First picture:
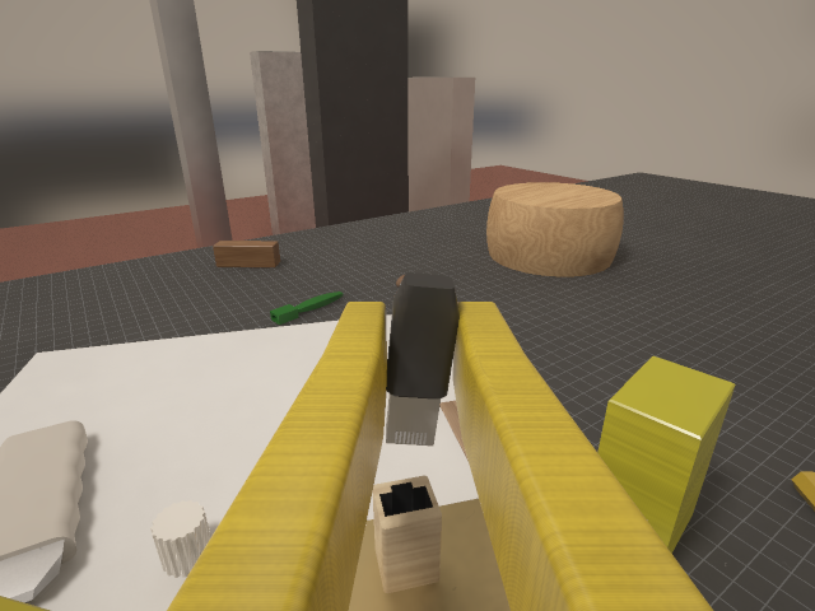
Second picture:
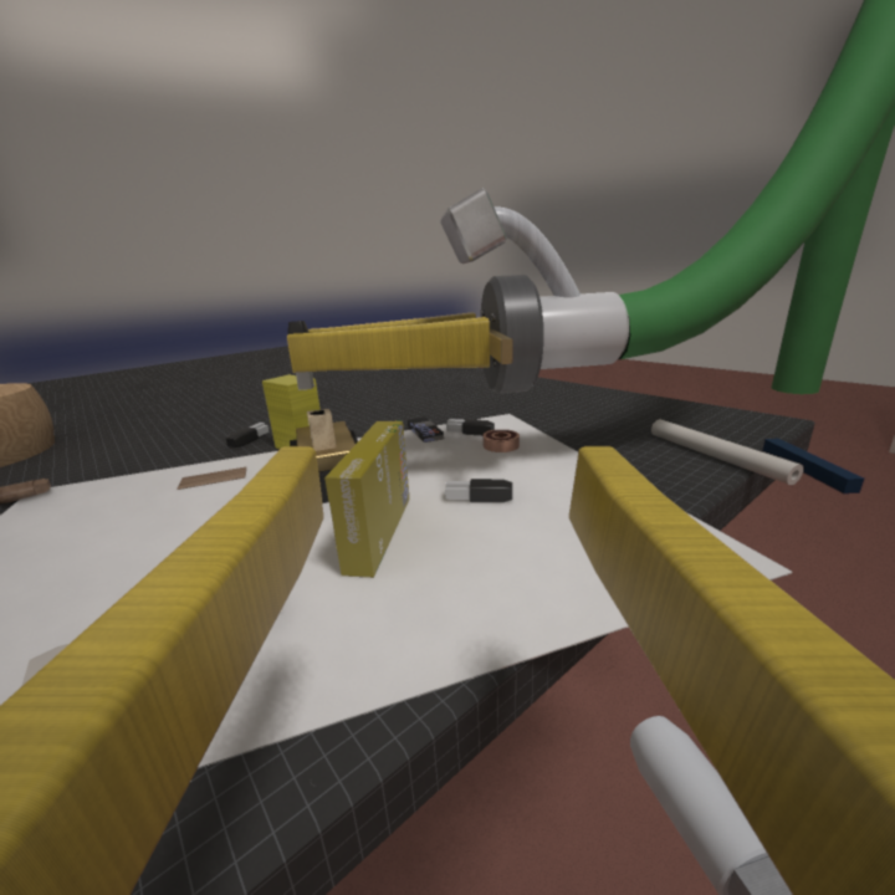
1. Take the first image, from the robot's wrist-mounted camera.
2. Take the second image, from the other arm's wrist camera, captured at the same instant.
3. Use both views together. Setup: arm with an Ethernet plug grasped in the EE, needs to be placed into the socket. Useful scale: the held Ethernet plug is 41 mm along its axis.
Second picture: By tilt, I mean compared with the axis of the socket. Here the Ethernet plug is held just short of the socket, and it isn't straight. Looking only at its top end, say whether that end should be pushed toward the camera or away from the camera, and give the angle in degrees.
Toward the camera, 6.3°
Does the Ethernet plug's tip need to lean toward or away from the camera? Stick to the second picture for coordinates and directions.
It needs to lean away from the camera.
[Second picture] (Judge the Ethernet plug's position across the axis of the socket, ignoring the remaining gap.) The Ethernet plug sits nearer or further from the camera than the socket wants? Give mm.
Further, 1.8 mm.
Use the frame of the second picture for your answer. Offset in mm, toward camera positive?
-1.8 mm
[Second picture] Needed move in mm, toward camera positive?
1.8 mm
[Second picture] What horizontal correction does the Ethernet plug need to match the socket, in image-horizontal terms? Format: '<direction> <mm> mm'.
right 4.3 mm
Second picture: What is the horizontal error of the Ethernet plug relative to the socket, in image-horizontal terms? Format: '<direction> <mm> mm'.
left 4.3 mm
